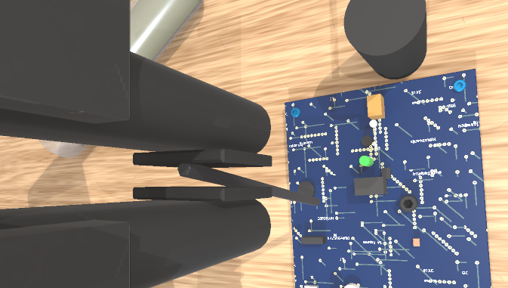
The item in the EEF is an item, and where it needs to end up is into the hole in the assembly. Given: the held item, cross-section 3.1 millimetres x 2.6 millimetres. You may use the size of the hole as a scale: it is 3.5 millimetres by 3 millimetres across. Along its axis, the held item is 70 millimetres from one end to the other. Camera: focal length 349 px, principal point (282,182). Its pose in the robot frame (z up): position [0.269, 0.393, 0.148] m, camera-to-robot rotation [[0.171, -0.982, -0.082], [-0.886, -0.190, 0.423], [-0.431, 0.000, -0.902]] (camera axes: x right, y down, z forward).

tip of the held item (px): (316,202)
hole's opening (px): (408,203)
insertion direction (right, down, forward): [0.43, 0.00, 0.90]
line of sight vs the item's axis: 20°
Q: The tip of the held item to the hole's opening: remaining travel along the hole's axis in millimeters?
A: Unclear from nearly end-on: roughly 14 to 29 mm. A side view would settle it.
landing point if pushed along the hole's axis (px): (333,199)
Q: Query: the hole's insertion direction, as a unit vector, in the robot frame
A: [0.00, 0.00, -1.00]
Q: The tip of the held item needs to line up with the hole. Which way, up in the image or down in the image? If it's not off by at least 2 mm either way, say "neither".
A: neither
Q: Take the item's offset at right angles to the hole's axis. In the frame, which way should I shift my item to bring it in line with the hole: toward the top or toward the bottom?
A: bottom
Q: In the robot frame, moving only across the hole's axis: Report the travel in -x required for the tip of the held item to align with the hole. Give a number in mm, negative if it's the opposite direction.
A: -5
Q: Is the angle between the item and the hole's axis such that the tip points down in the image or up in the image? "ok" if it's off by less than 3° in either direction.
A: down
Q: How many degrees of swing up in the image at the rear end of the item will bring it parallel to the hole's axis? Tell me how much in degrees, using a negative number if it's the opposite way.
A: -8
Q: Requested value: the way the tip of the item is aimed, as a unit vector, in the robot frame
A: [-0.13, -0.03, -0.99]
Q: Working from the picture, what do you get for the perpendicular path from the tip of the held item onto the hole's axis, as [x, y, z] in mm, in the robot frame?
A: [4.6, -28.7, 0.0]
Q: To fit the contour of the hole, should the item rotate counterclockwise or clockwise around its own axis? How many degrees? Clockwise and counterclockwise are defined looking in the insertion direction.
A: Hard to tell from this view: somewhere between 0° and 29° counterclockwise. I'd look again from closer, or from another side.
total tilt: 8°
